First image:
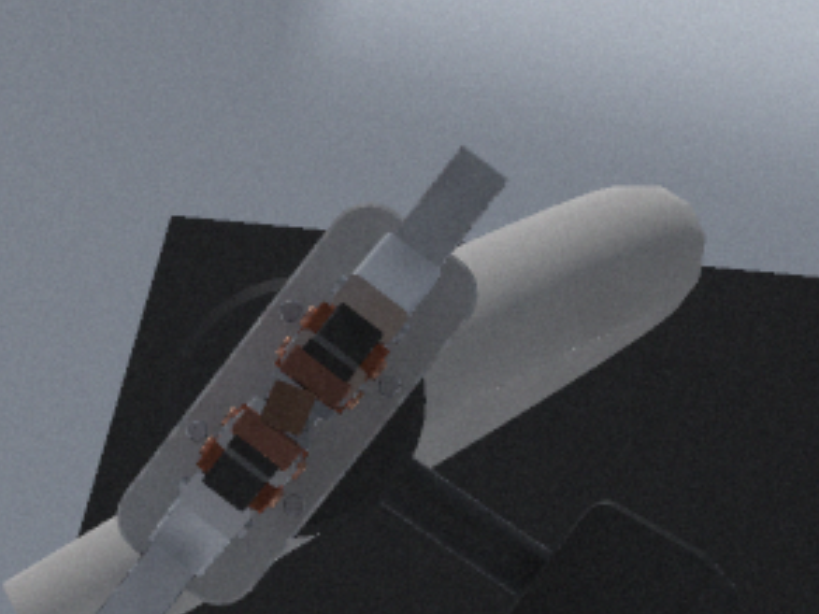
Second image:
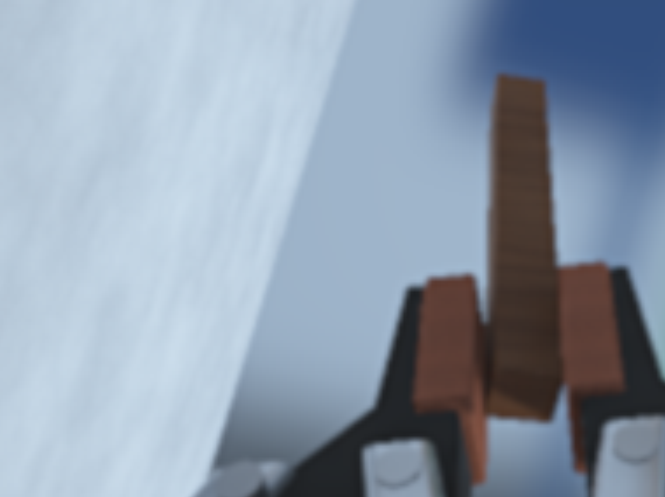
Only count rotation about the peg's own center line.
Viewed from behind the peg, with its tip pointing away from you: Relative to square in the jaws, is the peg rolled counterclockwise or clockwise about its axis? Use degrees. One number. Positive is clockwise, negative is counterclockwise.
16
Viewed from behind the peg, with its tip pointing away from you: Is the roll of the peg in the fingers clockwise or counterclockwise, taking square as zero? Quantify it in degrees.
clockwise, 16°
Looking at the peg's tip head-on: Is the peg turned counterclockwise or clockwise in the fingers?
counterclockwise
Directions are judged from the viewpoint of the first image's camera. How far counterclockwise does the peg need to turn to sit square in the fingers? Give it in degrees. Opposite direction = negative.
-16
